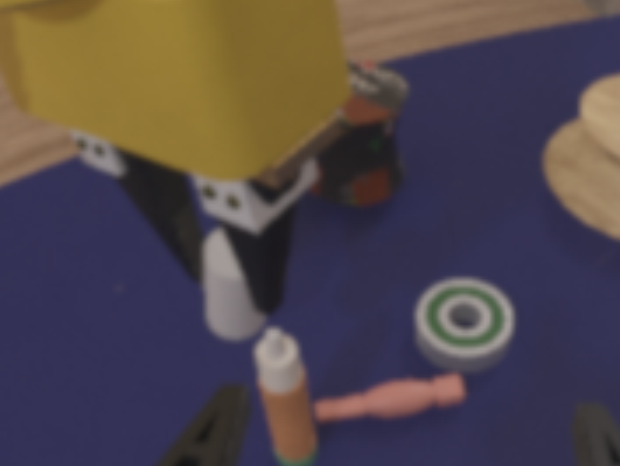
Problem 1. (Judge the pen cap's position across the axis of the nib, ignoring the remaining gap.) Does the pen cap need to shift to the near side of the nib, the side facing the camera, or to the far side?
near

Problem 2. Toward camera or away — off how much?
9 mm away from the camera.

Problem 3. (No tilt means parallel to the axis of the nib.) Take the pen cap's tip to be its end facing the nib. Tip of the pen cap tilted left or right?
Left

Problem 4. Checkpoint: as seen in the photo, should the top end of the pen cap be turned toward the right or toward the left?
left

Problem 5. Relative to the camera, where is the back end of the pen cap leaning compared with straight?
Toward the camera

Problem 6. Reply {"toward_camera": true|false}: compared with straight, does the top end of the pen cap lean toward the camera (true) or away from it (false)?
{"toward_camera": true}

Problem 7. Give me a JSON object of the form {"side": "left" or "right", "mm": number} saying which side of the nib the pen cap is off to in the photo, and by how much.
{"side": "left", "mm": 10}
